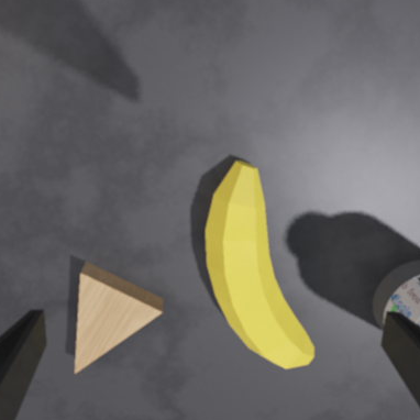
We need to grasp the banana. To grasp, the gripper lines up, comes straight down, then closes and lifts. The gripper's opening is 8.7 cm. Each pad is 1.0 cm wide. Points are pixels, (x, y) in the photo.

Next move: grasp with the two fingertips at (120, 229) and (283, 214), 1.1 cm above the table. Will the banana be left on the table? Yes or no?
No
